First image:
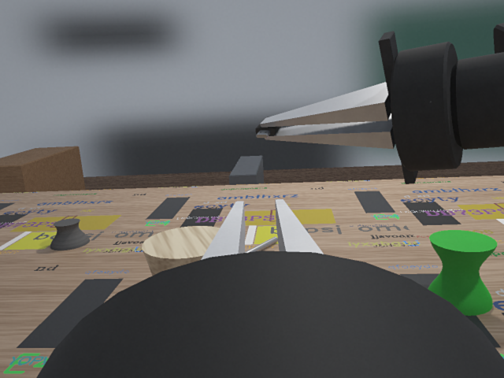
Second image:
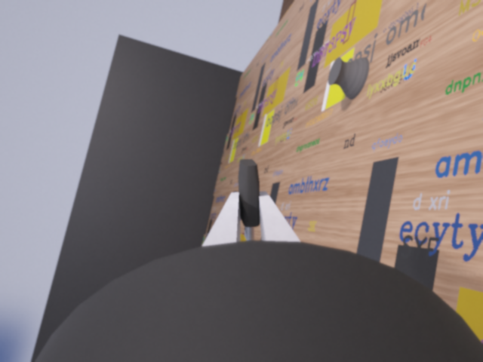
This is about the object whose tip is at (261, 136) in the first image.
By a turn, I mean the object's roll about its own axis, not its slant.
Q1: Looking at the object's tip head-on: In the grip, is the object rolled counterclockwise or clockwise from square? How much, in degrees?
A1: clockwise, 9°

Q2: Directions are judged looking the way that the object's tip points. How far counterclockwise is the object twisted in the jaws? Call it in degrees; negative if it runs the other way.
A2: 9

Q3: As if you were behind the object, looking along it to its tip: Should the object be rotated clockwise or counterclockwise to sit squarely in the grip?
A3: clockwise

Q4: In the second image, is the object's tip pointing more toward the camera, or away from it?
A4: away
